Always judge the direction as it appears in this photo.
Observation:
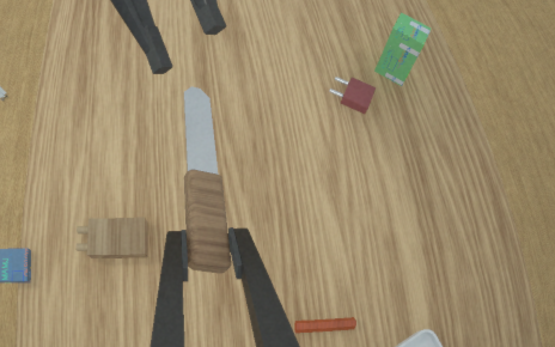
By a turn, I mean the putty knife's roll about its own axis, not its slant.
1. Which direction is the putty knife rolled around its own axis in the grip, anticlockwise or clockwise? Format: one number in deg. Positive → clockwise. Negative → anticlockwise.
20.4
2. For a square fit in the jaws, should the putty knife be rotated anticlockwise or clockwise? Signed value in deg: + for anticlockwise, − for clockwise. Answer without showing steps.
20.4
